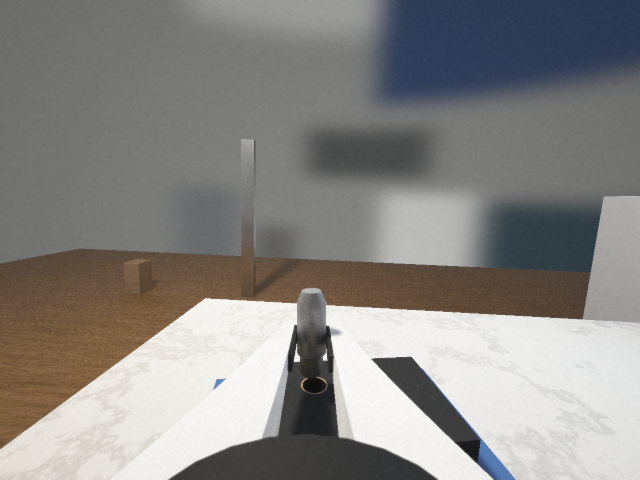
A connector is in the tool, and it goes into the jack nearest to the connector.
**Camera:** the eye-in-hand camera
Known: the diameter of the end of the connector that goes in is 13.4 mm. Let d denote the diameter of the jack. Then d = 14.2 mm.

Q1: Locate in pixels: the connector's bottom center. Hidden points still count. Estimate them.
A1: (311, 374)
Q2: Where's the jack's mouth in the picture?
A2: (314, 385)
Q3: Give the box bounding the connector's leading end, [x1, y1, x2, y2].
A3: [303, 369, 319, 378]
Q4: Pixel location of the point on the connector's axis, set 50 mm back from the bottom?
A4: (311, 291)
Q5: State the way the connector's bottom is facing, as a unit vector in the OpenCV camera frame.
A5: [0.00, 0.99, 0.11]
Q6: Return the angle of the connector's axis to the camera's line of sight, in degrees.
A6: 58°
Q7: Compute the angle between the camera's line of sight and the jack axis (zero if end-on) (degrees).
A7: 55°
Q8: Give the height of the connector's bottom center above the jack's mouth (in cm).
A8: 0.70 cm
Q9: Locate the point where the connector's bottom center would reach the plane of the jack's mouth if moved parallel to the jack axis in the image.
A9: (311, 385)
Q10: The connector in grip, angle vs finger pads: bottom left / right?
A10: Right
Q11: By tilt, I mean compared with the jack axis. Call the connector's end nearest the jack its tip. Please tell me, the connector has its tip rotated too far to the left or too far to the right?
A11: Too far to the right.
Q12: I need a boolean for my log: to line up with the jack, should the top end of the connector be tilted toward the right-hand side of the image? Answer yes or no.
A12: yes
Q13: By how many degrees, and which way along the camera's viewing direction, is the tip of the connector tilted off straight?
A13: 2° toward the camera
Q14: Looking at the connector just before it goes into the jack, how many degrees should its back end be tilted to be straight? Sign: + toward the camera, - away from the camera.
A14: +2°
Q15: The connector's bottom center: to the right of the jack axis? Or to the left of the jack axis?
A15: Left
